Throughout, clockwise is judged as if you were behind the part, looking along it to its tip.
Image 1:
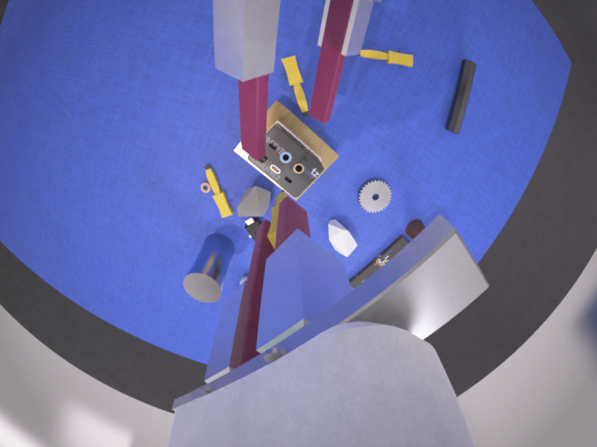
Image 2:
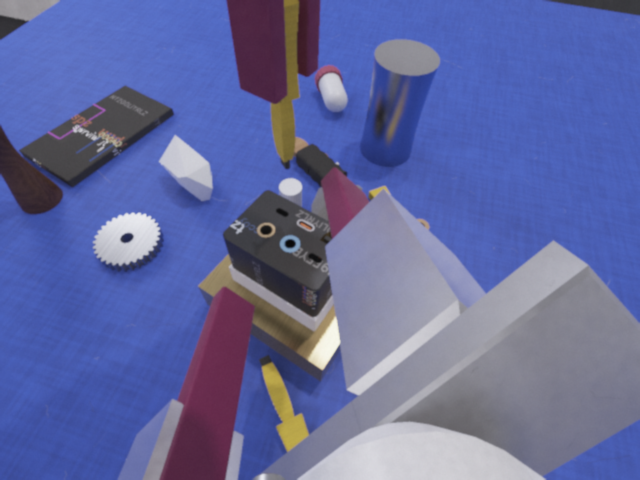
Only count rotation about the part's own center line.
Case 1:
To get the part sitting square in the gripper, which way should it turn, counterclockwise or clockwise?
Counterclockwise
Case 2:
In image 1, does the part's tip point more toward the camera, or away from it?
Away
